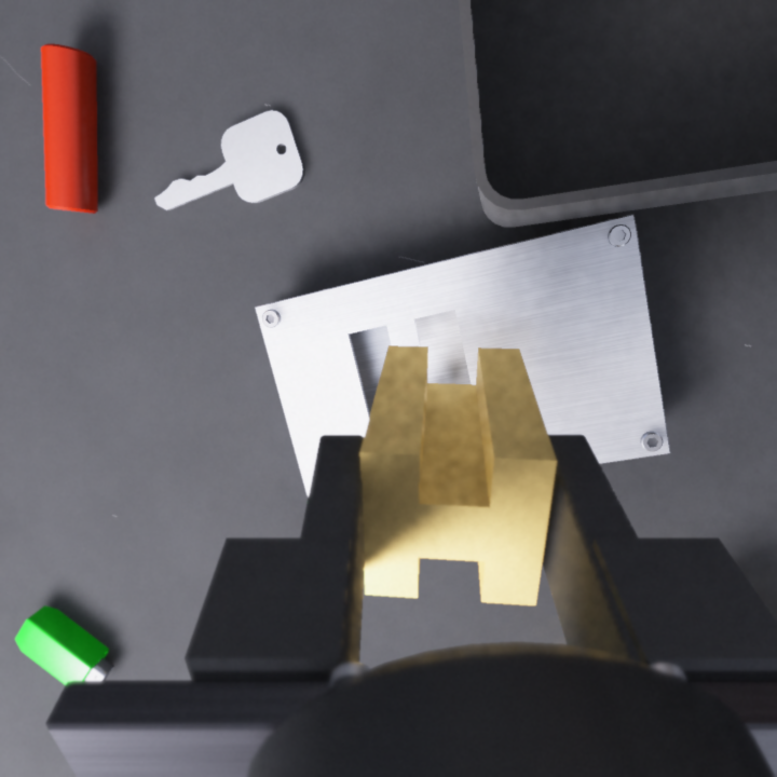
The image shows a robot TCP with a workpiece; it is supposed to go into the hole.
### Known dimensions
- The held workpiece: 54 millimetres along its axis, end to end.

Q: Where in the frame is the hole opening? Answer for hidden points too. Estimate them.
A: (412, 375)
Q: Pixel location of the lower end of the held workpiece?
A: (450, 404)
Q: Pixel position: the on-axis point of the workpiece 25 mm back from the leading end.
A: (451, 452)
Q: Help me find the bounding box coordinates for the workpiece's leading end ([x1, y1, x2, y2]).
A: [388, 345, 519, 459]
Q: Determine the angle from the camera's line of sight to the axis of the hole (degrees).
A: 14°
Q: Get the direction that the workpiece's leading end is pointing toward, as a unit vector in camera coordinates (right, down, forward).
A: [0.09, -0.43, 0.90]
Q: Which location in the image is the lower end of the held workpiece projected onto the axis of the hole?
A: (394, 400)
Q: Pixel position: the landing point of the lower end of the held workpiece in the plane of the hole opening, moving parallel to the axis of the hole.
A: (458, 379)
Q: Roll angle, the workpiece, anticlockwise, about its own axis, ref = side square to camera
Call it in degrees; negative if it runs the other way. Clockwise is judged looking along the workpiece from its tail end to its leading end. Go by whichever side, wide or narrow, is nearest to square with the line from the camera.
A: -3
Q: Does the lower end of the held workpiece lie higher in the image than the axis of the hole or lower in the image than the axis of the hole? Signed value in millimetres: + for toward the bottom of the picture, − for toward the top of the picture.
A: 0.6
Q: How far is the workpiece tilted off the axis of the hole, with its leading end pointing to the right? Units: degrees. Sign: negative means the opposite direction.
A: -5
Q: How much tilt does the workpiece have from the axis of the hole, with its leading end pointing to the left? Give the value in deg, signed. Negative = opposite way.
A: 5
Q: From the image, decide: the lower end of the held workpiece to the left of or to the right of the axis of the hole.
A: right
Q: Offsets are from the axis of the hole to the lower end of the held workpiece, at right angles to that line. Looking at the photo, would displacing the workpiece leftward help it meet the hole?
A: Yes
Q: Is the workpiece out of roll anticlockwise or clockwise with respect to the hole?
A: clockwise
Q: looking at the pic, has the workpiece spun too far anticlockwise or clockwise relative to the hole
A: clockwise
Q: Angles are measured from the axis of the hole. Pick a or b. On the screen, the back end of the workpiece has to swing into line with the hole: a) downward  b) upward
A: b
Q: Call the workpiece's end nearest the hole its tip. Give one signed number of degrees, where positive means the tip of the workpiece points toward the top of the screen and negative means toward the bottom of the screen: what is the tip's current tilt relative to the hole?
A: 13
